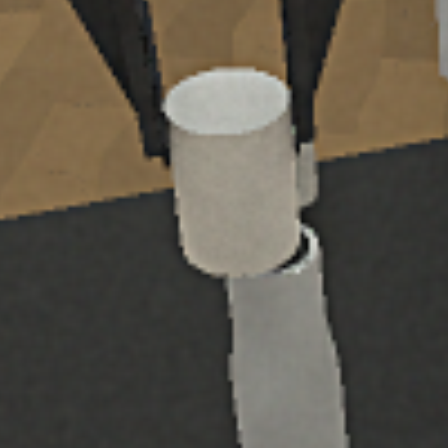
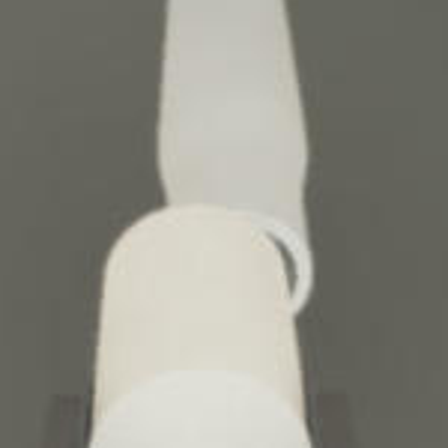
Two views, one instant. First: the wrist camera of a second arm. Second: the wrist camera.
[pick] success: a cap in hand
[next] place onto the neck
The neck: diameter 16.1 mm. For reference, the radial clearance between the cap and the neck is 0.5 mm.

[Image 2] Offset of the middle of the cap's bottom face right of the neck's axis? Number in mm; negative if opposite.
-5
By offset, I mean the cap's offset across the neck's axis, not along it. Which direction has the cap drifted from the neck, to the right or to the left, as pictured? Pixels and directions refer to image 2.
It has drifted to the left.
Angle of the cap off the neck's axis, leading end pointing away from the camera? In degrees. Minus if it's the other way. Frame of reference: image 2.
0.5
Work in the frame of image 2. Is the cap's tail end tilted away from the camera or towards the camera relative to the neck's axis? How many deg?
towards, 0.5 degrees
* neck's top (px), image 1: (270, 247)
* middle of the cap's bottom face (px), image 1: (241, 241)
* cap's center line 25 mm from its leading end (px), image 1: (228, 114)
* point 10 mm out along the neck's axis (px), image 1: (264, 198)
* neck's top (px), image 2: (237, 276)
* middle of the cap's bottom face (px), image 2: (195, 282)
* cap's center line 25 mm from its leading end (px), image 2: (199, 443)
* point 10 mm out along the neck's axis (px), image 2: (240, 333)
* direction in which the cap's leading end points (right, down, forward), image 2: [0.00, -0.31, 0.95]
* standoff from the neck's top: 1 mm
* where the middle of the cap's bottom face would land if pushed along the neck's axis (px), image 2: (195, 274)
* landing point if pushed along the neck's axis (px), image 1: (242, 248)
